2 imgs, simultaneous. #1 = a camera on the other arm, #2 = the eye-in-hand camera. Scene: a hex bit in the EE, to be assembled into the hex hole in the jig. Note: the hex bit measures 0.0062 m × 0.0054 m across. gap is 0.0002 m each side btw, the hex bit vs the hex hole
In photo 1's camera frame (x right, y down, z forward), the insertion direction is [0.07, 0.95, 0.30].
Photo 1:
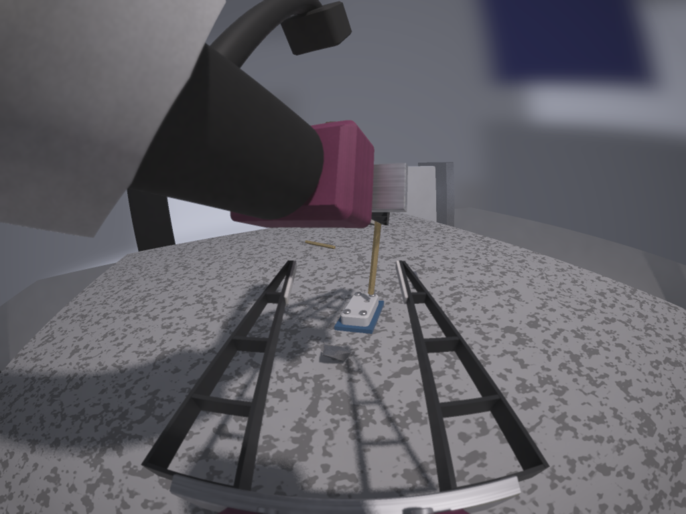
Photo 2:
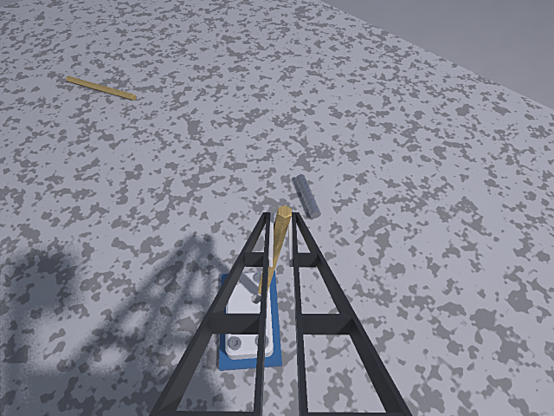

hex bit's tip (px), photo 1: (370, 293)
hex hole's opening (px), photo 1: (366, 301)
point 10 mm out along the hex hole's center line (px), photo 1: (366, 291)
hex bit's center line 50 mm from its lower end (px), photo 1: (376, 244)
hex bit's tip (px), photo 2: (262, 291)
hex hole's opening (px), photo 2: (256, 298)
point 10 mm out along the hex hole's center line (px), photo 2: (255, 291)
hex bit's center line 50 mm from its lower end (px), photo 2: (274, 249)
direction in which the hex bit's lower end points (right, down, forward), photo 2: [-0.14, 0.57, 0.81]
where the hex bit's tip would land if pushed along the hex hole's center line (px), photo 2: (263, 296)
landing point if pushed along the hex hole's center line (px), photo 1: (371, 300)

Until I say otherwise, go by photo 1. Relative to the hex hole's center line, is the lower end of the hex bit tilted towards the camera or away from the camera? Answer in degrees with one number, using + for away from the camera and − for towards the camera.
+4

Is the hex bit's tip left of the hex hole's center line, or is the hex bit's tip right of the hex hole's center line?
right

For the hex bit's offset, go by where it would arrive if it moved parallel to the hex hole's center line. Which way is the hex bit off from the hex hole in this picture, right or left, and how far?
Right, 4 mm

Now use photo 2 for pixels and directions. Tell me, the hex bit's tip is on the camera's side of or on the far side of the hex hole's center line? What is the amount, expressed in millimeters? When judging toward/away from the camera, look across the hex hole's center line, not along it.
far side, 1 mm
